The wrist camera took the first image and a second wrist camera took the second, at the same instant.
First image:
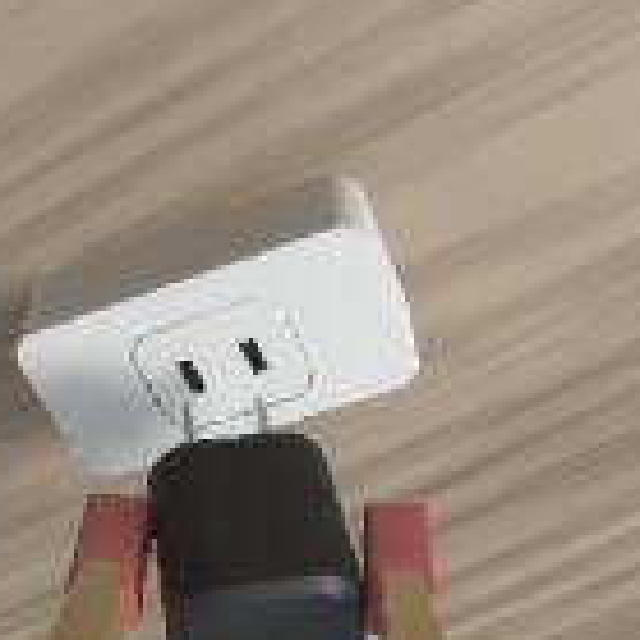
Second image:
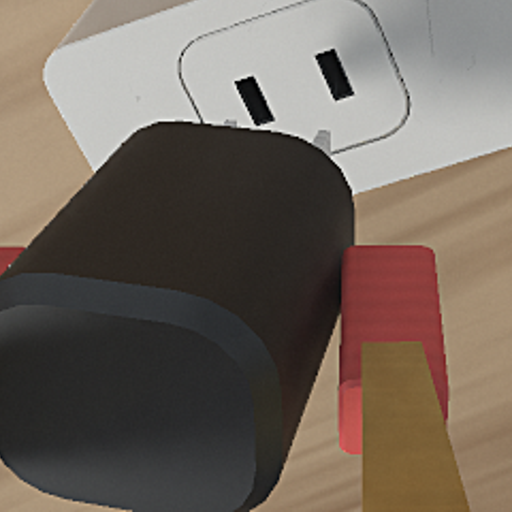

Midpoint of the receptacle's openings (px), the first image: (222,367)
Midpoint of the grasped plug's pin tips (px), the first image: (222,412)
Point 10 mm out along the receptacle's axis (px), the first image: (221,400)
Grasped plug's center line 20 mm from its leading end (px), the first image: (239,494)
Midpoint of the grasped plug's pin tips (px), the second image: (278,145)
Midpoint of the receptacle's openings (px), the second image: (294,88)
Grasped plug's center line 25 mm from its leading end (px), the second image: (214,251)
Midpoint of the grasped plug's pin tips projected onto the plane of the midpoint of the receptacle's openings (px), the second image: (292,93)
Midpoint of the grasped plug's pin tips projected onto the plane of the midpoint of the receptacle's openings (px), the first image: (224,363)
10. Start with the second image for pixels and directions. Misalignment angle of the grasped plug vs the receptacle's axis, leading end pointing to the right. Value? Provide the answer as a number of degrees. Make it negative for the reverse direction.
9.2
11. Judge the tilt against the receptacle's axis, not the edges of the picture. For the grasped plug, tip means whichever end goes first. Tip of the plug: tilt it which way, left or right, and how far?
9.2° to the left
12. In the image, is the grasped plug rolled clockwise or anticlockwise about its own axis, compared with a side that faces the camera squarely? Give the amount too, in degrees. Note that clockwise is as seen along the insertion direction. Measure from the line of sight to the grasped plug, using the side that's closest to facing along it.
28.3° anticlockwise
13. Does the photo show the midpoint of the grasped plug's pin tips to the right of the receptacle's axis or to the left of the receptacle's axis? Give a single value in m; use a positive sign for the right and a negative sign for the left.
-0.0002
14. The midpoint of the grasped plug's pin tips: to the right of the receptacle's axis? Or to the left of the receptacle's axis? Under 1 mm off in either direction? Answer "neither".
neither
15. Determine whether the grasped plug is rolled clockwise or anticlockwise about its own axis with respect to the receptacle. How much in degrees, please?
21.8° clockwise
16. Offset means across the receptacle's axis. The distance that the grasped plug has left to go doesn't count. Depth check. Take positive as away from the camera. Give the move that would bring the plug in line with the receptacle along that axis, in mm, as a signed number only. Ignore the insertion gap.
-0.9
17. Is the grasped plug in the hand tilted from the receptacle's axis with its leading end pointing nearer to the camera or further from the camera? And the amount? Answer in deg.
1.0° further
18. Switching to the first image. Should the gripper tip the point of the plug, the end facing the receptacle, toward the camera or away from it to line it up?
Away from it
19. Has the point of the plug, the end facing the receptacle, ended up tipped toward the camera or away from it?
Toward the camera
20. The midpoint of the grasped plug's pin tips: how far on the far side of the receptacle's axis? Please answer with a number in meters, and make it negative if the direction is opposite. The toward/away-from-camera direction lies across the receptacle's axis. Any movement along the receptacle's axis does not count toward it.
-0.0009
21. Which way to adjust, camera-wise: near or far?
Far.
